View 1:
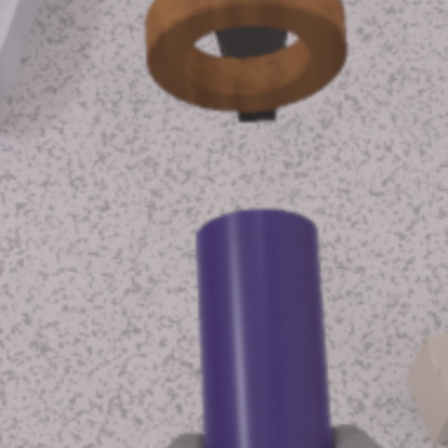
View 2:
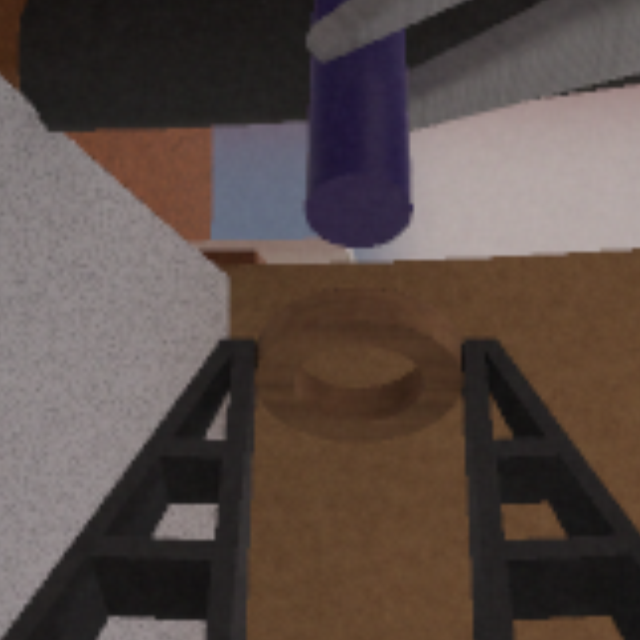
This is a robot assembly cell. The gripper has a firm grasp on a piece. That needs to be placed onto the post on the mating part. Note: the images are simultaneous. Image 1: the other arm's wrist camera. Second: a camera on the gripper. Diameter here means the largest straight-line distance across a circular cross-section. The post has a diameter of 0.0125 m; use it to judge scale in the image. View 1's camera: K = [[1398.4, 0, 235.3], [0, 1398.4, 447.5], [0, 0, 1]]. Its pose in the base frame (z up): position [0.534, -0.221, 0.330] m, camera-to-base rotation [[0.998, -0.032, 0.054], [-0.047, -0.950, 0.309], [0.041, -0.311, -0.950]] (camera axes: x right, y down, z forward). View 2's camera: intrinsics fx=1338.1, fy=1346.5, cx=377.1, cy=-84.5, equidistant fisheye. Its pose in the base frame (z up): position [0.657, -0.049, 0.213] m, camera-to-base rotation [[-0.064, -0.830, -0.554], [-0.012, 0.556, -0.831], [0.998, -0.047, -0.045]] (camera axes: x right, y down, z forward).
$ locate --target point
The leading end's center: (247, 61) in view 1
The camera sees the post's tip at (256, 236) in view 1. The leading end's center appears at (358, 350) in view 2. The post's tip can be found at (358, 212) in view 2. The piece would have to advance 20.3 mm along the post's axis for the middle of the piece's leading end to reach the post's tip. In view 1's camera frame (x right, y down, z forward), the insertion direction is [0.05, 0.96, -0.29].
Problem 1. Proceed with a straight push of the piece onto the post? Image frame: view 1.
Yes. It's lined up and straight, so slide it straight on.
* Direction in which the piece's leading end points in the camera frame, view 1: [0.05, 0.96, -0.29]
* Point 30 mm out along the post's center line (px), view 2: (359, 425)
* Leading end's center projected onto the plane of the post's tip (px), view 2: (358, 212)
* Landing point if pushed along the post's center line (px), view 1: (256, 236)
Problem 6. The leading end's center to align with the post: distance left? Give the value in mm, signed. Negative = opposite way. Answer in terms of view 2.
0
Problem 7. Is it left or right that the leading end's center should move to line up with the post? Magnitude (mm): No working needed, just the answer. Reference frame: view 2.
0 mm
